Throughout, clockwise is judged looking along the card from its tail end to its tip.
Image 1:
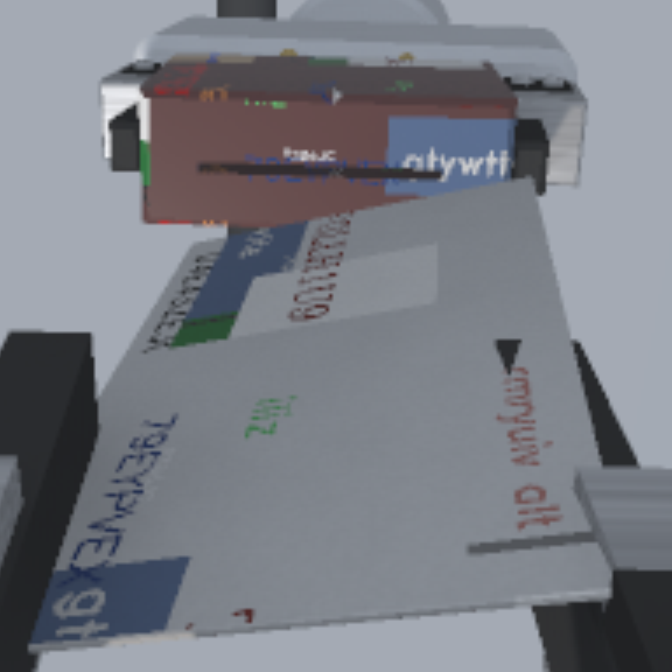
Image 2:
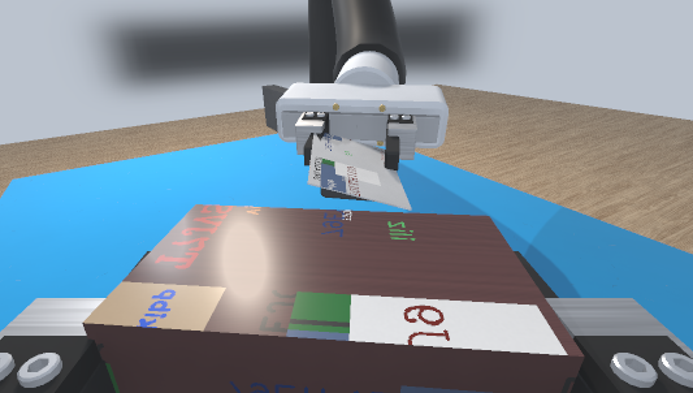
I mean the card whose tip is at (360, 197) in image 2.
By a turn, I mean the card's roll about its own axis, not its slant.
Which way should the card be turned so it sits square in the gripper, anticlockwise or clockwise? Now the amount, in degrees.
clockwise, 16°

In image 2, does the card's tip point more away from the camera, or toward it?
toward

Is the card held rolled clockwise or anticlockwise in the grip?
anticlockwise
